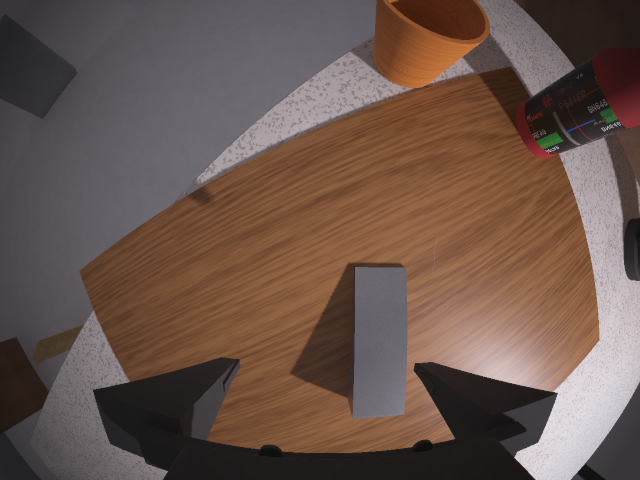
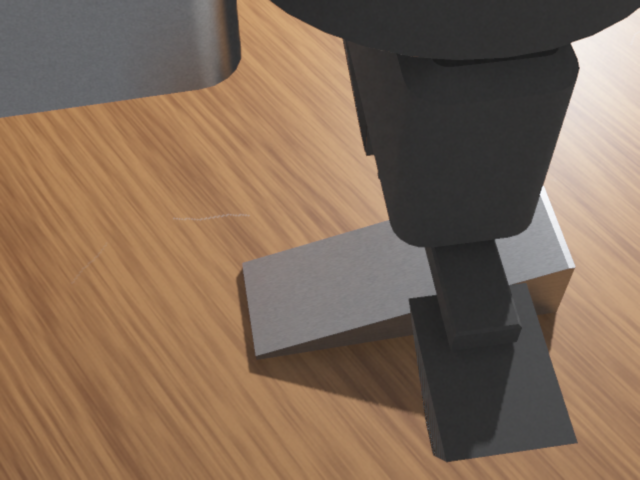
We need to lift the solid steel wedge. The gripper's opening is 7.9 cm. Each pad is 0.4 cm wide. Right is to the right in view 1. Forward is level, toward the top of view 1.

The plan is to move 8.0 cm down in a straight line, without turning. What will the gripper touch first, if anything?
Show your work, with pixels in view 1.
Path of the gripper's tip: [329, 369] to [322, 320]
Height above the table: 7.5 cm to -0.5 cm
After 6.2 cm, a finger hits the solid steel wedge at [382, 330].
Answer: The solid steel wedge
